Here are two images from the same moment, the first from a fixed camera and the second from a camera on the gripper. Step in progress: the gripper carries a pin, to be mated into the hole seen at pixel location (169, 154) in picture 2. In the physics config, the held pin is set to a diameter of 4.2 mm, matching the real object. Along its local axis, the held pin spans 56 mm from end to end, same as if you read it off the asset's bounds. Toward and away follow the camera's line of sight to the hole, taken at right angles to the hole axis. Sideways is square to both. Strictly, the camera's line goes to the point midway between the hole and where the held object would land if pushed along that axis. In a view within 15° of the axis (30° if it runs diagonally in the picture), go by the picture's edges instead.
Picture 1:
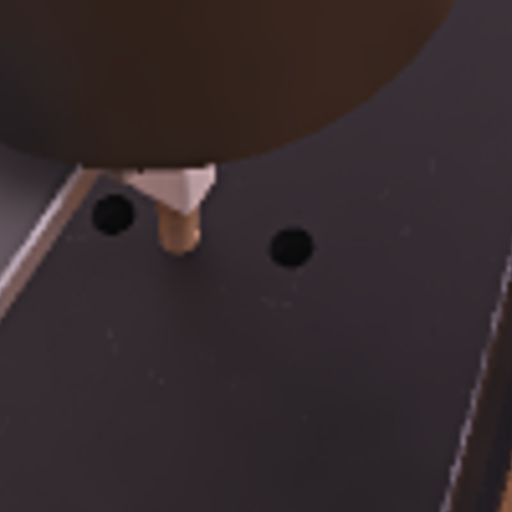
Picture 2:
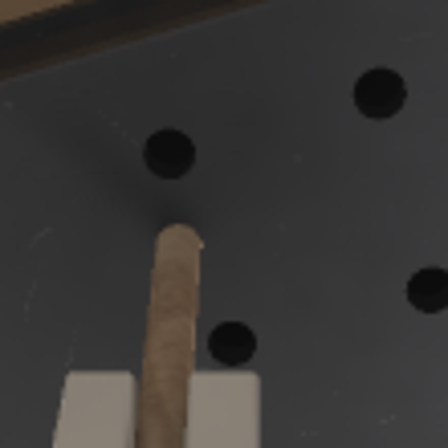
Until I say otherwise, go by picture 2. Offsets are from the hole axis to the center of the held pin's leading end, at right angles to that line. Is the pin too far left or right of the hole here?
right

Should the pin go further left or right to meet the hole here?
left

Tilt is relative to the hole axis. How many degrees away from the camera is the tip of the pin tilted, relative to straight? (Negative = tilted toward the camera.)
-7°

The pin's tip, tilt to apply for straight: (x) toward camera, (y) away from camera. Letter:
y

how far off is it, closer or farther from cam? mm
farther, 8.1 mm
